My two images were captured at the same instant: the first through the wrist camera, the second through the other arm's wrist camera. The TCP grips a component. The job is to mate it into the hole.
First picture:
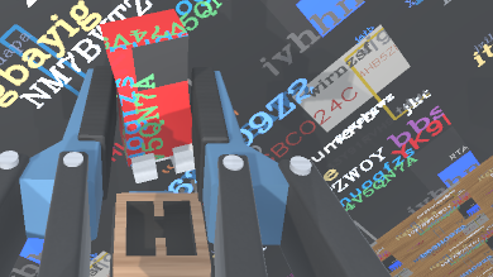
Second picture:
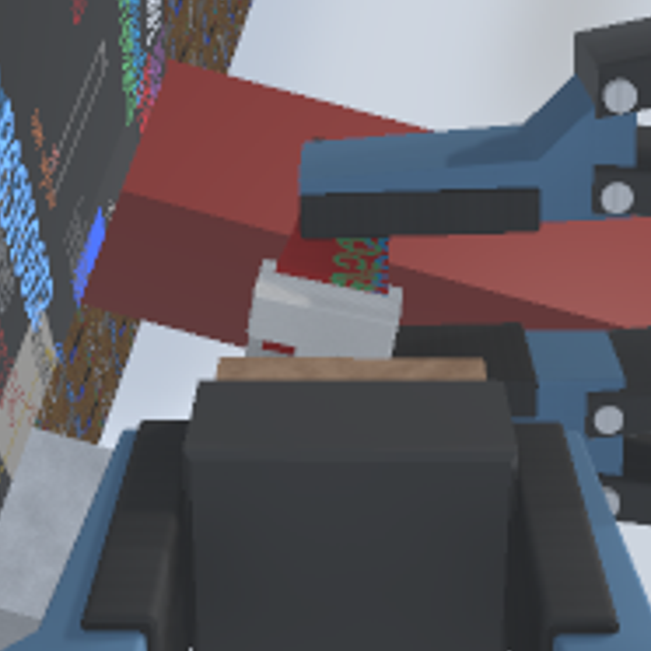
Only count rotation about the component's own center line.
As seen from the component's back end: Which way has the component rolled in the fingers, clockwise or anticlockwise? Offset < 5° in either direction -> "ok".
Anticlockwise
